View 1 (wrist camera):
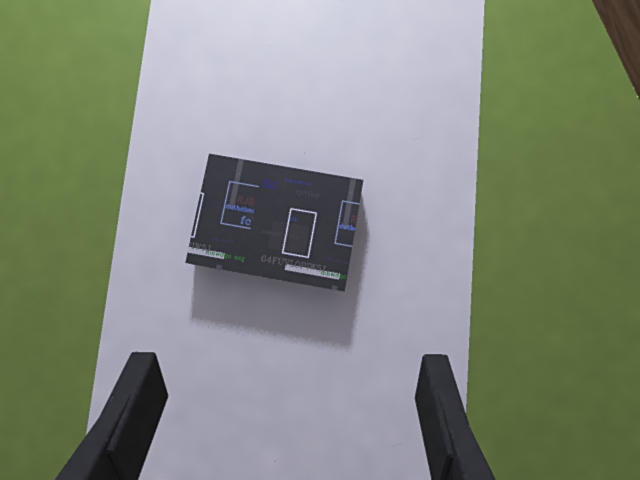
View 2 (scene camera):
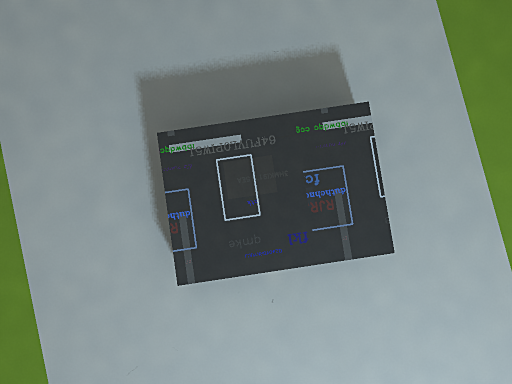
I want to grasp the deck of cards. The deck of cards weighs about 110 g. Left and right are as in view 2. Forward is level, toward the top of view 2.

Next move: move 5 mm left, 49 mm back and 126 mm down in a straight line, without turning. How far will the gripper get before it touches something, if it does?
All the way
